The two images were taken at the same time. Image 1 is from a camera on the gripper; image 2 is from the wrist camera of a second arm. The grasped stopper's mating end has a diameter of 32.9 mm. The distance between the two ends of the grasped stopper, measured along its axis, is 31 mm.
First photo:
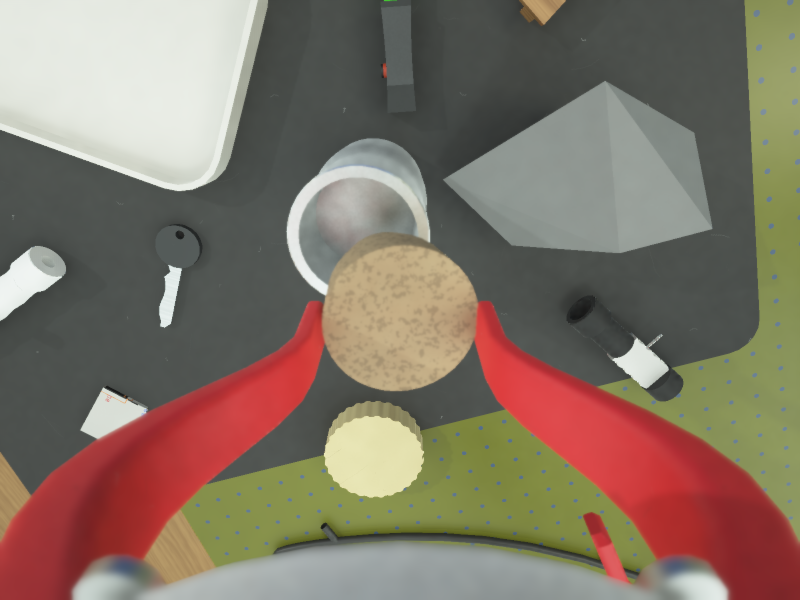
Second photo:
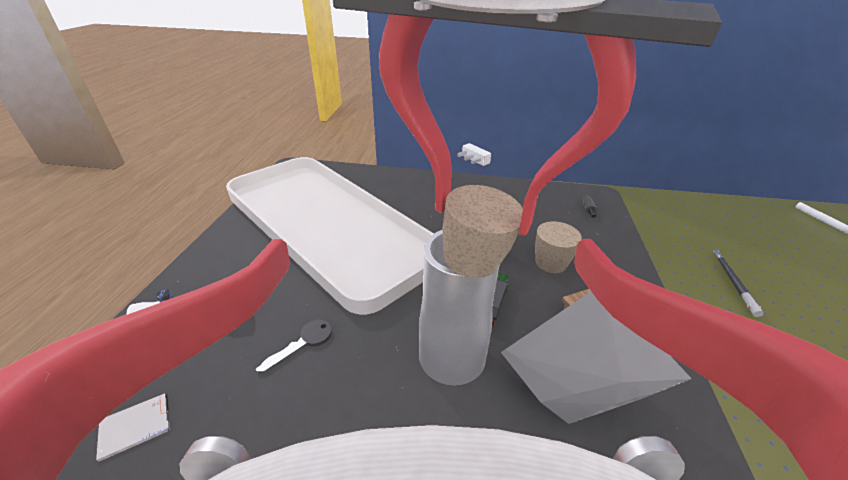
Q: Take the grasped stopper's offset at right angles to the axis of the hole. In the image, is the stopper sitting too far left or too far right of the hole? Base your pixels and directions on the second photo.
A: Right
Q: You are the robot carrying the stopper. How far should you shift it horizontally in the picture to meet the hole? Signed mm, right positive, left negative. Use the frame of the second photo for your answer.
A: -4.6 mm
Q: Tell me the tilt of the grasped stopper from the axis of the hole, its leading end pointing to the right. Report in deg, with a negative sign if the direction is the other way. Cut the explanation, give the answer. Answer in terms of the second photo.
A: -7
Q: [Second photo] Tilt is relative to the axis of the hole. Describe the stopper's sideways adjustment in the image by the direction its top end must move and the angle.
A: Left, 7°
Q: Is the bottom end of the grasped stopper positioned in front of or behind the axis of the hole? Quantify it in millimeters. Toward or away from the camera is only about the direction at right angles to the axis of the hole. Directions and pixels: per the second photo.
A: In front, 12.1 mm
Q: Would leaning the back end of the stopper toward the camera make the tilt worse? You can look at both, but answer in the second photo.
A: Yes
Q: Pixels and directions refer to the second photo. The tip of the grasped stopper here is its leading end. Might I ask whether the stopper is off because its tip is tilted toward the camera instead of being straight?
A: No
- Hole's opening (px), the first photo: [358, 238]
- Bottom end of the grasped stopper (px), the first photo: [386, 278]
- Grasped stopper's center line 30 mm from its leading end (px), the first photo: [401, 320]
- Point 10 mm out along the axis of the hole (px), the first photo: [355, 247]
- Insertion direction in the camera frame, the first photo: [0.00, -0.36, 0.93]
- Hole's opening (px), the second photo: [462, 249]
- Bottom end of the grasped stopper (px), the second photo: [470, 258]
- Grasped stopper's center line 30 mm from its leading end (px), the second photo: [484, 209]
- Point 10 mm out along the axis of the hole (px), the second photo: [463, 233]
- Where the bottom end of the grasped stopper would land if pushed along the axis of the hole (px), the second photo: [469, 265]
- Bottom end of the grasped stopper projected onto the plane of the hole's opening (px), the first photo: [387, 273]
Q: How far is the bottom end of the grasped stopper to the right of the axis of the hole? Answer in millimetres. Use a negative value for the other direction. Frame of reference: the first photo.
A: 9.7
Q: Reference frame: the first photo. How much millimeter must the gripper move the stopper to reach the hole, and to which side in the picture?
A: 9.7 mm to the left
